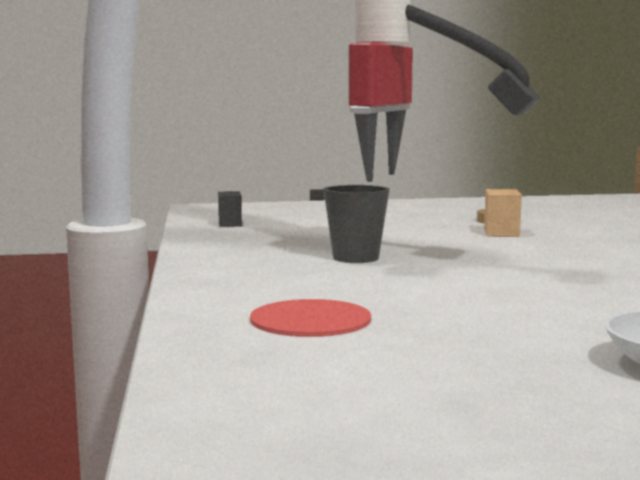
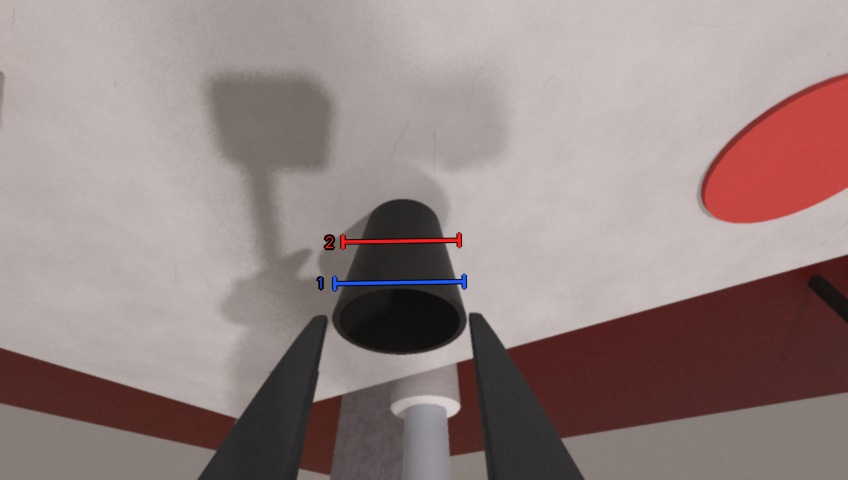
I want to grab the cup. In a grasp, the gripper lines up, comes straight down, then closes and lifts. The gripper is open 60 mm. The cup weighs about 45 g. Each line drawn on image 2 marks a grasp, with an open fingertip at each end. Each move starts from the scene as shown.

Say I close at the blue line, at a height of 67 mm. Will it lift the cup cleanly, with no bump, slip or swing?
No.

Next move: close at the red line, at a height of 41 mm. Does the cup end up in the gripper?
No

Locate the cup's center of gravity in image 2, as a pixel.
(402, 266)
